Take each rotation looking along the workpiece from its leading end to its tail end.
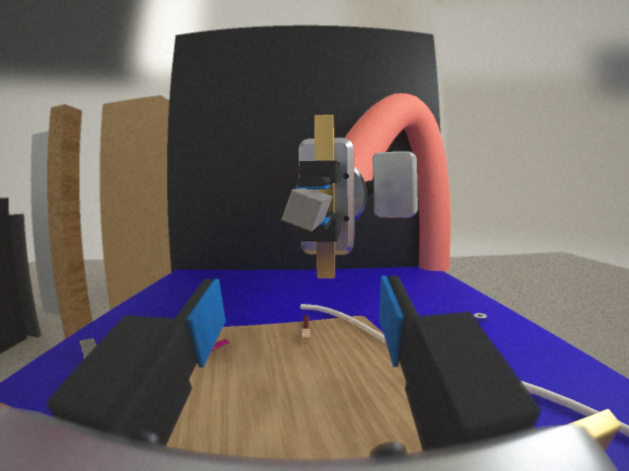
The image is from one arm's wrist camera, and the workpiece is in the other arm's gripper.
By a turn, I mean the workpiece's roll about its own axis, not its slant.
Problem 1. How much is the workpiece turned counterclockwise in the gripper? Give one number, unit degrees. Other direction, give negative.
-20
